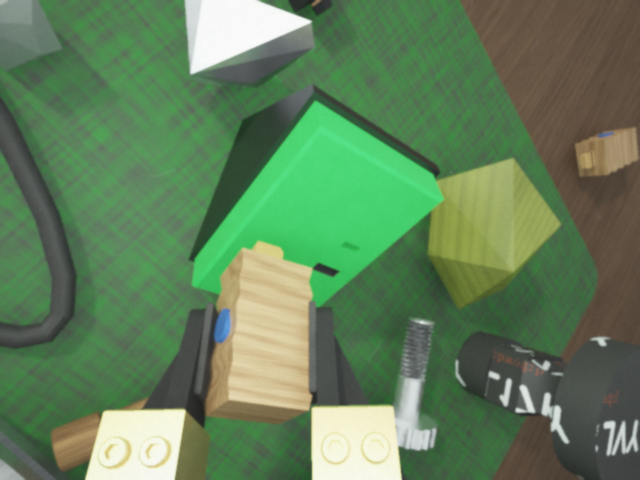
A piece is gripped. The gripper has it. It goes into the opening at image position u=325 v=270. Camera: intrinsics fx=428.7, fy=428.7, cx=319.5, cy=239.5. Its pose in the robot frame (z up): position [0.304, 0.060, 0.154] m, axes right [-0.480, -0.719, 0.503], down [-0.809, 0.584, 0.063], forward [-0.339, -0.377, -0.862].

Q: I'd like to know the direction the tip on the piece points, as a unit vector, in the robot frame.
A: [0.47, -0.68, -0.56]
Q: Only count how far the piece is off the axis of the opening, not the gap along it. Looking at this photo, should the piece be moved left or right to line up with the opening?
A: It should be moved right.
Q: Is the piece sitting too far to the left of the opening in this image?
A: Yes
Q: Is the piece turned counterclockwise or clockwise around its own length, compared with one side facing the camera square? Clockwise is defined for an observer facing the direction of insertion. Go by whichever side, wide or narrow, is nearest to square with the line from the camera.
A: clockwise
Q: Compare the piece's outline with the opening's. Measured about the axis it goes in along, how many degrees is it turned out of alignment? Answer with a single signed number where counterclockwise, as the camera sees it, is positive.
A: +6 degrees
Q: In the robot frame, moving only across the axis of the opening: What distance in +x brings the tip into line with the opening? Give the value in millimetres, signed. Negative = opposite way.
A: -21
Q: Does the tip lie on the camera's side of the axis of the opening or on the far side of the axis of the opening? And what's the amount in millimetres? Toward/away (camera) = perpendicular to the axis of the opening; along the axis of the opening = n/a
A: 16 mm to the camera's side
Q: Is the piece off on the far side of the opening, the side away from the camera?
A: No
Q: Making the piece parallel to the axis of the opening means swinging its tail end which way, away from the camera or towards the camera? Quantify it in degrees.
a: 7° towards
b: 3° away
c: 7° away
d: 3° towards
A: a
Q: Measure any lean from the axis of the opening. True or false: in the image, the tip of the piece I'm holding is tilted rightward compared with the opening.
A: True
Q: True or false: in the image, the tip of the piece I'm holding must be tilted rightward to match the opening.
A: False
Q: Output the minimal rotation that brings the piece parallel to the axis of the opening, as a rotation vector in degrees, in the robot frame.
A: [7, 5, 0]
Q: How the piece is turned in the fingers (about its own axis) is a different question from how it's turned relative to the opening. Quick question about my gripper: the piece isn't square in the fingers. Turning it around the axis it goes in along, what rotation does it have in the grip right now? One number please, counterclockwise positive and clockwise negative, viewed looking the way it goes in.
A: -31°
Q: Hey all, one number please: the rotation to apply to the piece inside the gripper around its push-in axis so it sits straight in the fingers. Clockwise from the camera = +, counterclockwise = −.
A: -31°
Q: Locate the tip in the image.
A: (267, 246)
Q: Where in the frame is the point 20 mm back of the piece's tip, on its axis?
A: (263, 306)
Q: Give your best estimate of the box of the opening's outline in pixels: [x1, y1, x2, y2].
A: [311, 262, 339, 277]
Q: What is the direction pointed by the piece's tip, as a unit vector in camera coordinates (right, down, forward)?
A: [-0.02, -0.81, 0.58]
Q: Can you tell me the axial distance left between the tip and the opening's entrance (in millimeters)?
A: 2
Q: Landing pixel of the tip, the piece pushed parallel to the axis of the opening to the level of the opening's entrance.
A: (267, 241)
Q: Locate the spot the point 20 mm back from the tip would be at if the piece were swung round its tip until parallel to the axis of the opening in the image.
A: (269, 301)
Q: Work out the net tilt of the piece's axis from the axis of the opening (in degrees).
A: 9
